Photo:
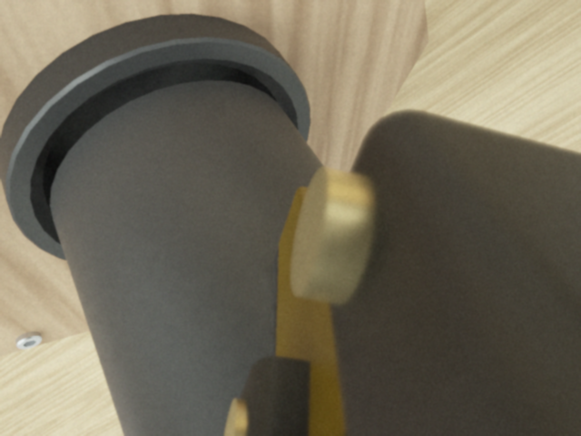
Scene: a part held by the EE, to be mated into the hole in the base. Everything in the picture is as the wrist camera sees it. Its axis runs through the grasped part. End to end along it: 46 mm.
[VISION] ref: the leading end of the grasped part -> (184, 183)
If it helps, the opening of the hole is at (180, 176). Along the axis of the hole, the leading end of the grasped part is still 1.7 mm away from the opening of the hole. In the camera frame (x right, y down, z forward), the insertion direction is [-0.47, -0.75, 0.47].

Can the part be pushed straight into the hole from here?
Yes. It's lined up and straight, so push it straight in.
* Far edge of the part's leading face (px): (212, 238)
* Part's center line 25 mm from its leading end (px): (252, 313)
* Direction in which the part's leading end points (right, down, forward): [-0.48, -0.75, 0.46]
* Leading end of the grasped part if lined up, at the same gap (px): (184, 183)
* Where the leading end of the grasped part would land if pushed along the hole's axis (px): (180, 176)
